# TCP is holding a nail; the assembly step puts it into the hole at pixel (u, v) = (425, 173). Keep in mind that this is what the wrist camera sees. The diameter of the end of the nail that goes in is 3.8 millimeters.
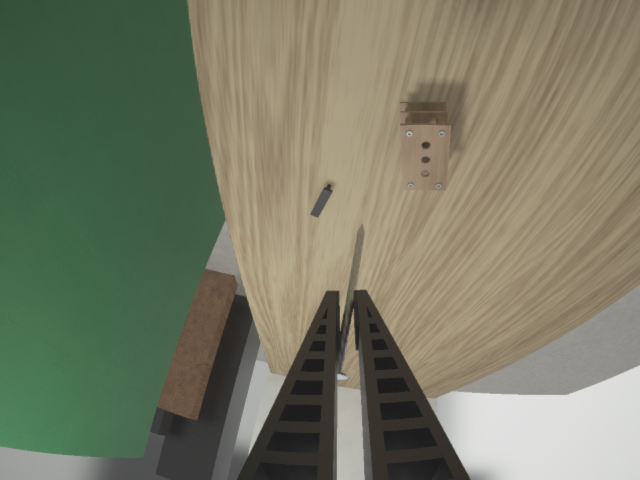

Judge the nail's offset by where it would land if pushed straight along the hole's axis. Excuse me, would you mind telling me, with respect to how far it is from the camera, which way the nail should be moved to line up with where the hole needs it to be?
Farther from the camera

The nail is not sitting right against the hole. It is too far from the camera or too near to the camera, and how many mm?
Too near to the camera, by 18 mm.

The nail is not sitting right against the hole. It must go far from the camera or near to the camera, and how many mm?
Far from the camera, by 18 mm.

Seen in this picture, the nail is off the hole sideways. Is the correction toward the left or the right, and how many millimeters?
Toward the right, 36 mm

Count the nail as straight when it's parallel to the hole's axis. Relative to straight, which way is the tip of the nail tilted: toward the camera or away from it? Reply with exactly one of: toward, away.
away
